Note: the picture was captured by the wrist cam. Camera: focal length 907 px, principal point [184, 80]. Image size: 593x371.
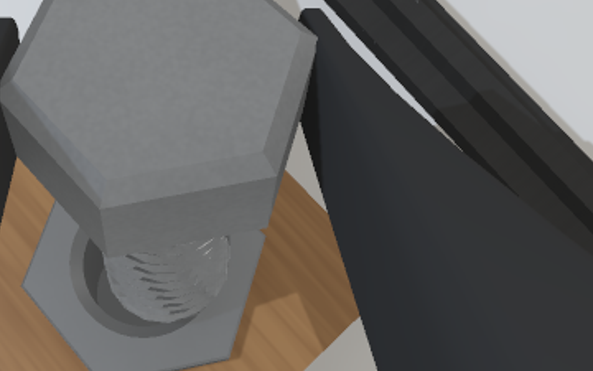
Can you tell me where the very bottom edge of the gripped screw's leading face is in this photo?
[165, 319]
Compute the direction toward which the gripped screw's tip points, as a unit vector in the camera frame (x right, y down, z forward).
[0.00, 0.55, 0.83]
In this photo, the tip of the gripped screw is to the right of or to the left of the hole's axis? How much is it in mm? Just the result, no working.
4 mm right
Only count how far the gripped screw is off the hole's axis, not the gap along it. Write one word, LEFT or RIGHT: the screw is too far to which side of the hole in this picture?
RIGHT
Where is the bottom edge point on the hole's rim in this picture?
[143, 324]
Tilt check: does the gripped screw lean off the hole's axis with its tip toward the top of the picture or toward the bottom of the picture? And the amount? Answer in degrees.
11 degrees down
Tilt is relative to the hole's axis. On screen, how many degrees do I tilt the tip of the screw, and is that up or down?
11°, up
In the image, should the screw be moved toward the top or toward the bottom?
Top
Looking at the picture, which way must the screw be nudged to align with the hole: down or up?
Up
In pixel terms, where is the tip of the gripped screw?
[166, 264]
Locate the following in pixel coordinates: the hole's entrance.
[144, 260]
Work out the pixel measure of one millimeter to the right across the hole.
6.2
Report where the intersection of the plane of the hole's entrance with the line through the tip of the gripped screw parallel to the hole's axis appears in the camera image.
[166, 266]
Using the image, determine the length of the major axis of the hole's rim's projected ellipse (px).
126
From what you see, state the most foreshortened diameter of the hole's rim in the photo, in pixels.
124
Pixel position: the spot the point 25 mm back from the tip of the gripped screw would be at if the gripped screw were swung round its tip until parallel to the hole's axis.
[164, 227]
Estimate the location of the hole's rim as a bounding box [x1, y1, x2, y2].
[82, 199, 206, 324]
